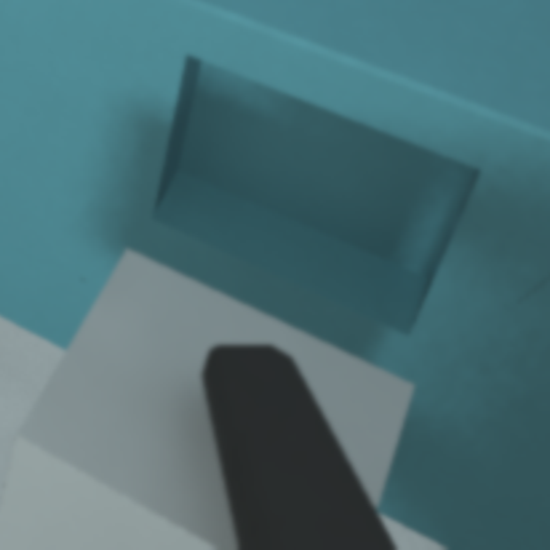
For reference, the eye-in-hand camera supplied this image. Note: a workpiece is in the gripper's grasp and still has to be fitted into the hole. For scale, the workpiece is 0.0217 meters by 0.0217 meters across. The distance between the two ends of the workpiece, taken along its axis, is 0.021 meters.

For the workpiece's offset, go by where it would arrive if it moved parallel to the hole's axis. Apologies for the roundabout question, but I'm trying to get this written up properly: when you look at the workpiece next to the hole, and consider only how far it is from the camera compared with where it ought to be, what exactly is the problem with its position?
It's too far from the camera

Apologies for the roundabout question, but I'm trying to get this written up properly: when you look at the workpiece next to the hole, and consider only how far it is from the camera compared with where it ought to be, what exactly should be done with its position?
Move it closer to the camera

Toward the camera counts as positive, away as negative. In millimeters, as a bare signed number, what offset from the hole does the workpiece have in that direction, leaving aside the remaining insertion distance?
-4.7

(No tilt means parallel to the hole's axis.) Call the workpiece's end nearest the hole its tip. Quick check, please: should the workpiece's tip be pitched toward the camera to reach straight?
Yes

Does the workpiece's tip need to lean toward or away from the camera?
It needs to lean toward the camera.

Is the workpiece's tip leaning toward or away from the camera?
It's leaning away from the camera.

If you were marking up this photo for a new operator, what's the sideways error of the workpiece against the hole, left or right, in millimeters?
Right, 1.5 mm

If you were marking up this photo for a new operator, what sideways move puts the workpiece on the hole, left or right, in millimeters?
Left, 1.5 mm
